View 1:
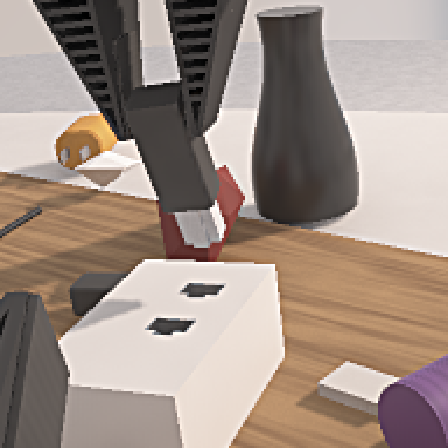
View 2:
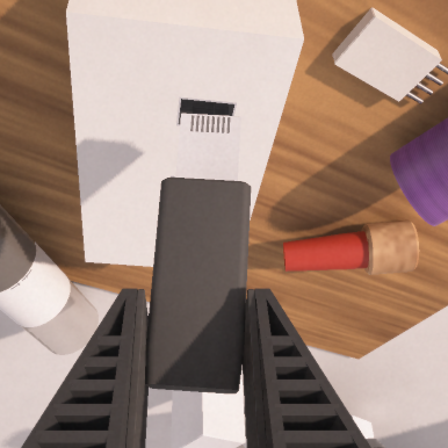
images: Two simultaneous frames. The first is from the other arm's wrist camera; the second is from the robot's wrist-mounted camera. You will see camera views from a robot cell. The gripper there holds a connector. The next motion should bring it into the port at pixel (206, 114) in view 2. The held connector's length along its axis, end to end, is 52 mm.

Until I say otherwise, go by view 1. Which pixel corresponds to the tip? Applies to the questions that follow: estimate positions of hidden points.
(206, 235)

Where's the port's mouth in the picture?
(202, 289)

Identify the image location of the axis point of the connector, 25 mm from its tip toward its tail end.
(182, 172)

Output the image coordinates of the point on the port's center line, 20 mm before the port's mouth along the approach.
(193, 228)

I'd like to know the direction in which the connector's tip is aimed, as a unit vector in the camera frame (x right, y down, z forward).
[0.23, 0.71, 0.67]

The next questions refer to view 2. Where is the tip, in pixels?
(210, 123)

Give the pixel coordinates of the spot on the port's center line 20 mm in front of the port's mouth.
(207, 176)

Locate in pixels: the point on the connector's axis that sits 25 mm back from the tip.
(202, 242)

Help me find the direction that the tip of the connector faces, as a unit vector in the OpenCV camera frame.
[0.07, -0.96, 0.26]

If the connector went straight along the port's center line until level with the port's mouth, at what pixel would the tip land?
(209, 80)

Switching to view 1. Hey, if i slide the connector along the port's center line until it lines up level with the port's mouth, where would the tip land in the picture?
(211, 277)

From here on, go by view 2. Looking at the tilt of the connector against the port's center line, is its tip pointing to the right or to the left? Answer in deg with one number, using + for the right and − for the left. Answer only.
5

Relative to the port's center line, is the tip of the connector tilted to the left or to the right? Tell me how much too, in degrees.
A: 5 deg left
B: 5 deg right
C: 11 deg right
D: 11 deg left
B

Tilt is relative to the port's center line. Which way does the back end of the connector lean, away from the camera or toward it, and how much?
Away from the camera, 20 degrees.

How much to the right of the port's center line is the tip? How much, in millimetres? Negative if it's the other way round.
1.0

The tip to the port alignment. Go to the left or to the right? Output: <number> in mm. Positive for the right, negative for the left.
-1.0

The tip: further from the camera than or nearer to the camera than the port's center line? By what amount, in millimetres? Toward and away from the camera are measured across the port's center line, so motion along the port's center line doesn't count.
8.7 mm nearer

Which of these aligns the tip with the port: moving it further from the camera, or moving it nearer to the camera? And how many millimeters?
8.7 mm further

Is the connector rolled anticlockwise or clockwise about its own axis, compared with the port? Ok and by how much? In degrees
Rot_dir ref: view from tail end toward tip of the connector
7 deg anticlockwise

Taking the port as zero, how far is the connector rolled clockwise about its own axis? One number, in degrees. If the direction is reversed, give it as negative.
-7

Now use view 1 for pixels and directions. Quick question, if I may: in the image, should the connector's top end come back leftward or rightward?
It should come back 10° rightward.

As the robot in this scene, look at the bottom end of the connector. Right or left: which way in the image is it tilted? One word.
right
